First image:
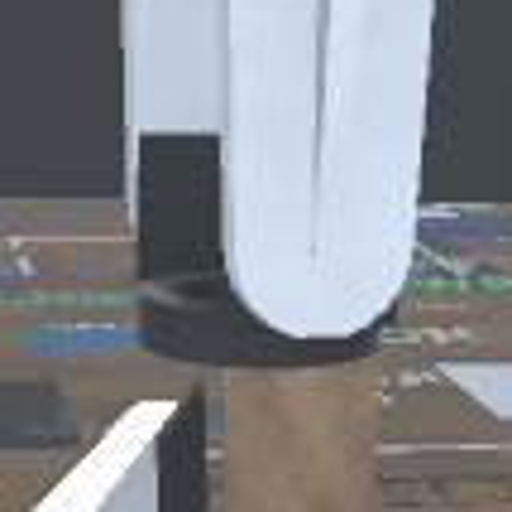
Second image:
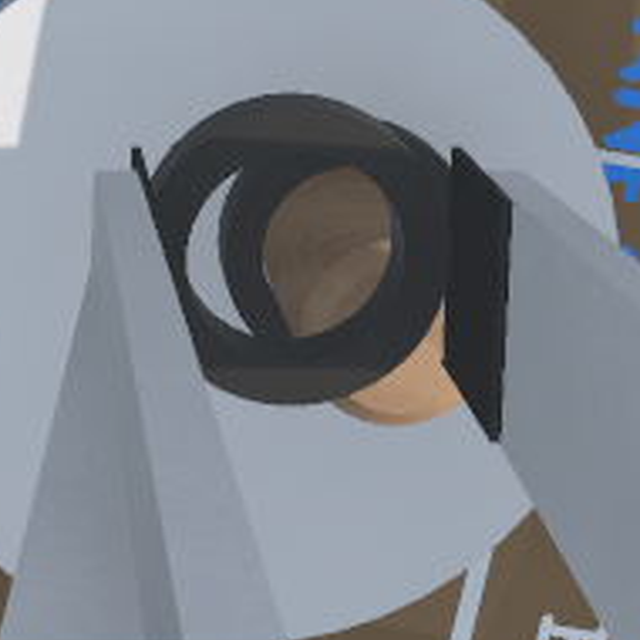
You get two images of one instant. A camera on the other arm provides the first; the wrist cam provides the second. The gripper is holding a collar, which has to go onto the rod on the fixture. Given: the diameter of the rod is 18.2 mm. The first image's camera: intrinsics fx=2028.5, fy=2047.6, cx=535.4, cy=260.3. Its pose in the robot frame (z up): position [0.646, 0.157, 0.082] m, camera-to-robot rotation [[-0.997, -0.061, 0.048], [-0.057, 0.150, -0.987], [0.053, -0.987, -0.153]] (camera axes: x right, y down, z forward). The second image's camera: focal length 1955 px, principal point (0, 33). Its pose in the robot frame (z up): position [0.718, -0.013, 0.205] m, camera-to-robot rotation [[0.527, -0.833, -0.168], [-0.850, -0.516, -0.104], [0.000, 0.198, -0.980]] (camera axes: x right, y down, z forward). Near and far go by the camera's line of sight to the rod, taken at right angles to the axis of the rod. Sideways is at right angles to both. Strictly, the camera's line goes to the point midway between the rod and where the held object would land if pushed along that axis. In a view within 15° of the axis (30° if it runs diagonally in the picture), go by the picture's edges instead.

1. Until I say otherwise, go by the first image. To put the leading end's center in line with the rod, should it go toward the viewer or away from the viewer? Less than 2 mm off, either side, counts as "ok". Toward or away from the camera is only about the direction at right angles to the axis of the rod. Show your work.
The first image: leading end at (258, 343), rod at (304, 331)
The second image: leading end at (285, 238), rod at (403, 340)
Let g be the gap along the axis, d the offset away from the first image's camera, and s the offset to the right in the first image
s ≈ -5.2 mm
In the first image it looks -1.5 mm out along the axis: 0.98 g + 0.19 d = -1.5
In the second image it looks -12.7 mm out along the axis: 0.39 g + 0.73 d + 0.56 s = -12.7
Solving: g = 1.2 mm, d = -14.0 mm
So: Away
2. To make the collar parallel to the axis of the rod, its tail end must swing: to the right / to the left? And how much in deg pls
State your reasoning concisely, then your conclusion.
Leading end at (258, 343)
10 mm back along its center line: (261, 254)
If it were straight, that would be at (261, 254)
The difference has a component of 0.0 px to the right
At about 9.14 px/mm, that's 0.0 / 9.14 = 0.0 mm
Its tail end leans asin(0.0 / 10) = 0° that way
So: 0 deg
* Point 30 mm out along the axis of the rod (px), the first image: (313, 75)
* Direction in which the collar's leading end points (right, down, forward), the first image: [-0.05, 0.99, 0.15]
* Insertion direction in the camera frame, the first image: [-0.05, 0.99, 0.15]
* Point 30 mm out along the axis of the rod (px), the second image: (483, 479)
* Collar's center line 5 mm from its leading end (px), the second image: (294, 256)
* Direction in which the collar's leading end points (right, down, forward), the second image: [0.00, -0.20, 0.98]
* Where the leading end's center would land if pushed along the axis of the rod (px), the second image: (284, 234)
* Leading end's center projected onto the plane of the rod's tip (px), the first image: (257, 354)
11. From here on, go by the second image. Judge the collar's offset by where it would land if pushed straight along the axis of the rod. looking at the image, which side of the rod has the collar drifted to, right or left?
left
